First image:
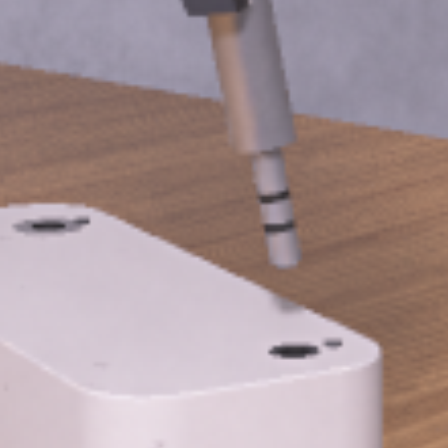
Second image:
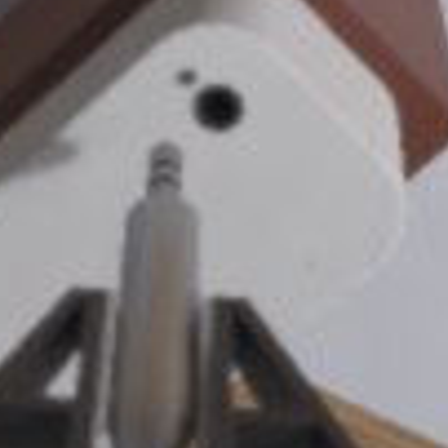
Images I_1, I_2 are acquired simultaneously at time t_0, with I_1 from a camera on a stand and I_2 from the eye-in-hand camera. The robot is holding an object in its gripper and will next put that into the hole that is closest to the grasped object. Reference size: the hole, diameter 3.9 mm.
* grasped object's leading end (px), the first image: x=287, y=264
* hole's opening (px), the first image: x=294, y=351
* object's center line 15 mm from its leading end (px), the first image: x=262, y=134
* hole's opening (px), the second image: x=218, y=108
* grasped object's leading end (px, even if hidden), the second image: x=166, y=153
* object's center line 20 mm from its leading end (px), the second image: x=160, y=258
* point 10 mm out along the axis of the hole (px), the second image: x=211, y=141
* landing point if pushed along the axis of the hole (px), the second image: x=174, y=125
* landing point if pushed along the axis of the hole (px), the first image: x=288, y=338
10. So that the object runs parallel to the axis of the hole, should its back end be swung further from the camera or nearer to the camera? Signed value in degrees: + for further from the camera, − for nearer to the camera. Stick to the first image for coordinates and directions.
2
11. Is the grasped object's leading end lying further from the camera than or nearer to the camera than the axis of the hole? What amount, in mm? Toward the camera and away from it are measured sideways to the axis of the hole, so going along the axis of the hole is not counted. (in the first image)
further, 5 mm
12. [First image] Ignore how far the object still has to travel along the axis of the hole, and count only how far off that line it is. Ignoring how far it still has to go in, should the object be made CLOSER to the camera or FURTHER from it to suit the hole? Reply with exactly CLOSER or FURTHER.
CLOSER
